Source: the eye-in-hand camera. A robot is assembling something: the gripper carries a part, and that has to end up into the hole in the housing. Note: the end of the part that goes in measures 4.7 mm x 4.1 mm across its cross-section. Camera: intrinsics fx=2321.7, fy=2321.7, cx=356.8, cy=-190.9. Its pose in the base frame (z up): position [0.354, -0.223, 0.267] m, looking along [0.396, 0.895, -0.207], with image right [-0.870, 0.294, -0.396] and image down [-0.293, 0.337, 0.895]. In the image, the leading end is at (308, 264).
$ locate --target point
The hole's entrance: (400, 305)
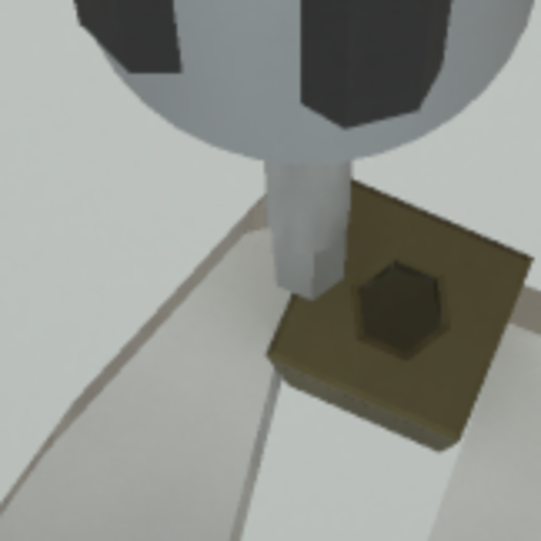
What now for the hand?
Tilt the part's back end 11° toward the bottom of the picture, pivoting on its leading end. Move the part 5.6 mm to the right and 2.4 mm toward the bottom of the picture. Then slide it straight in.
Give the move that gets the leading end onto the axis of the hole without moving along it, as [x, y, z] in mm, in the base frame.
[-5.8, 1.8, 0.0]
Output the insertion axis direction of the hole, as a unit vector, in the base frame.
[0.29, 0.95, 0.05]
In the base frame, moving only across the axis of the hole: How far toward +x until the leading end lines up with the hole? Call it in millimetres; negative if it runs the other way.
-5.8
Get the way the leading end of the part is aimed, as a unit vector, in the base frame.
[0.23, 0.94, 0.24]
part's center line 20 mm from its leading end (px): (308, 154)
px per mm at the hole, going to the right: 16.6
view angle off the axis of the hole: 4°
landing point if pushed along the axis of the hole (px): (308, 264)
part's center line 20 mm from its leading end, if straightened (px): (298, 227)
